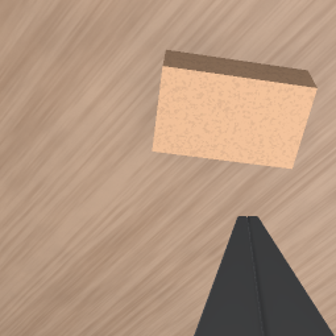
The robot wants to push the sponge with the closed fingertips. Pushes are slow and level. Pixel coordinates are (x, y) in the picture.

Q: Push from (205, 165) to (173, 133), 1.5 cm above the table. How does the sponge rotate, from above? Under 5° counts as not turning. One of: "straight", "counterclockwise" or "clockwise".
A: clockwise
